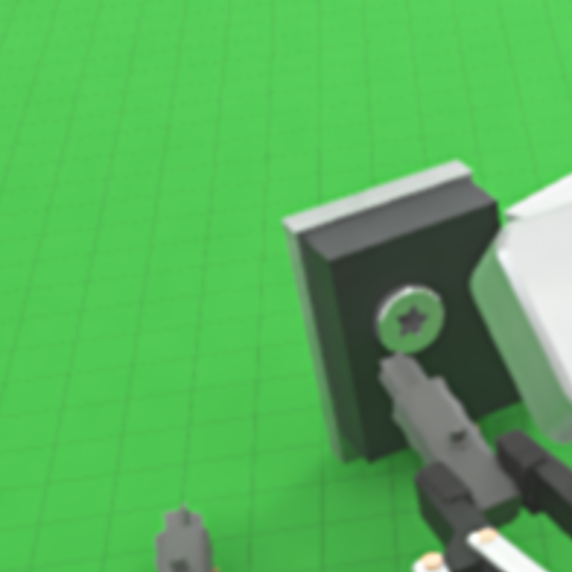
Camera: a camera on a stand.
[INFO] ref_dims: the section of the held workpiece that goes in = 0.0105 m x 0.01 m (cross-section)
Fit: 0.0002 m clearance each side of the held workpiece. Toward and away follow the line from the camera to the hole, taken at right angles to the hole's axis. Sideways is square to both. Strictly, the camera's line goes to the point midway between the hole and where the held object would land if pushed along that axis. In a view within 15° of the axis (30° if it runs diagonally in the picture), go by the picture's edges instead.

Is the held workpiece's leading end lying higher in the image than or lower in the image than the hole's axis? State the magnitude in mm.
11.8 mm lower
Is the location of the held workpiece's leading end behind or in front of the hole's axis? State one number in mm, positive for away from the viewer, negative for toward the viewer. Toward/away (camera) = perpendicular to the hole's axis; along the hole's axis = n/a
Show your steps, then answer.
Tip at (393, 363), hole at (412, 321)
Gap along the axis ≈ 17.7 mm
Pushed straight in, it lands at (365, 335)
Its miss has a component of 24.2 px toward the viewer
Scale that way ≈ 2.91 px/mm
Offset = 24.2 / 2.91 = 8.3 mm
Final answer: -8.3
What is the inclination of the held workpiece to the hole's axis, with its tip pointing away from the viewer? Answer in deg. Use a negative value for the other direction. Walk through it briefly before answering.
If it were straight, the held workpiece would be seen about 37° from end-on
It's seen about 56° from end-on
Its tail end leans 56 - 37 = 19° away from the viewer, so its tip points toward the viewer
Final answer: -19
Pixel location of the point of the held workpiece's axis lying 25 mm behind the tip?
(437, 427)
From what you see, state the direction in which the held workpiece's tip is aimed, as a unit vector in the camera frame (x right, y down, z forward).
[-0.55, -0.71, 0.45]
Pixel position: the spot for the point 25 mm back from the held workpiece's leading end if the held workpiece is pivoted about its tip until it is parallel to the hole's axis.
(435, 403)
